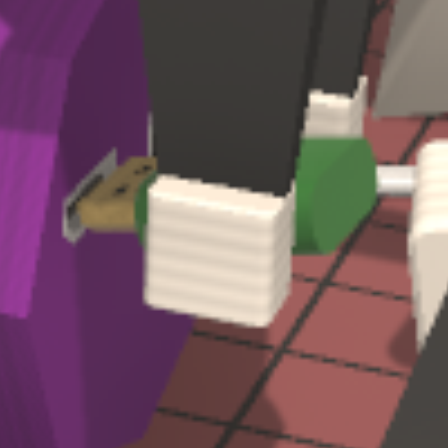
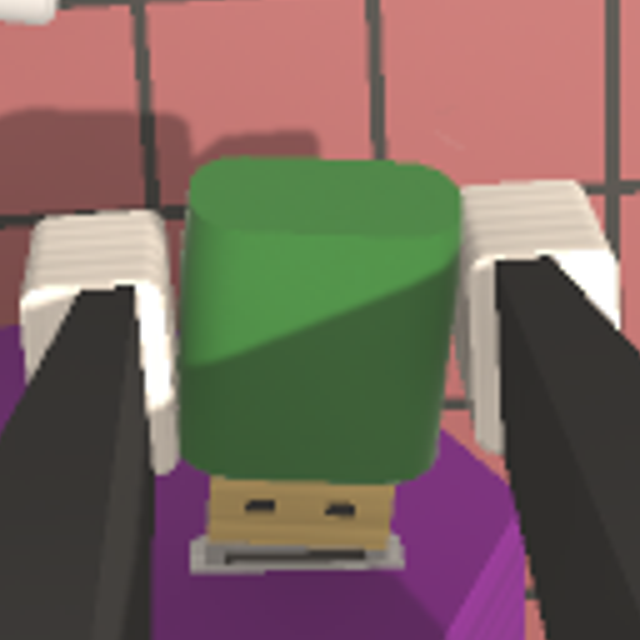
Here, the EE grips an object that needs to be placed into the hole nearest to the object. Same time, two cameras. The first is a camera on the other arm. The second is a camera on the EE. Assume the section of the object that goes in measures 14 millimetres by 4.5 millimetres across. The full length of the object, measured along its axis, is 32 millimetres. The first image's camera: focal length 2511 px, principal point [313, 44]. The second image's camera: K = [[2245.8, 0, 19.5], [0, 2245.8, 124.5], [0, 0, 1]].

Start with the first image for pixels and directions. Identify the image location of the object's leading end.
[106, 197]
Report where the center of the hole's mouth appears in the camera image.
[90, 198]
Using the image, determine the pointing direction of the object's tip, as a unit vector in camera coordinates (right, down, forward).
[-0.90, 0.03, 0.43]
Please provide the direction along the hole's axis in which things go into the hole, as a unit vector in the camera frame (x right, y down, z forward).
[-0.95, -0.17, 0.26]
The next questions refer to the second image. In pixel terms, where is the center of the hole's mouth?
[294, 547]
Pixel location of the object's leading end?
[296, 527]
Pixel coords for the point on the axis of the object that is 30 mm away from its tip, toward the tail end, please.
[323, 223]
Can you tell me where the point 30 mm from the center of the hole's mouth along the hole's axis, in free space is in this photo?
[281, 196]
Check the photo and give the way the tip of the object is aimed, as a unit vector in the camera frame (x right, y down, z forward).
[0.00, 0.83, 0.56]
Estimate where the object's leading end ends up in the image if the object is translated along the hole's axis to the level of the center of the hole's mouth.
[297, 551]
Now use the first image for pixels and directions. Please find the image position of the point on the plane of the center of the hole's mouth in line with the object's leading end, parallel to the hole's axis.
[90, 193]
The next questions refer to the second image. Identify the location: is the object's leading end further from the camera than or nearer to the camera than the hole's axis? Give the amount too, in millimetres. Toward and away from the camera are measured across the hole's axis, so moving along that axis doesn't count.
Nearer, 0.7 mm
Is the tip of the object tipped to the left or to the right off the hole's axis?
Left
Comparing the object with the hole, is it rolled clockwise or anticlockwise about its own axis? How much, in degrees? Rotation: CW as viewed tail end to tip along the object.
0°
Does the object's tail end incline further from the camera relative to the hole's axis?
No
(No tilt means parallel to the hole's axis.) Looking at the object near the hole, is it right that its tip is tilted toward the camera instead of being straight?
No
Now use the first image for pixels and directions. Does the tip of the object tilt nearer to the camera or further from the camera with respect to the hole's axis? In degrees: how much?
Further, 12°
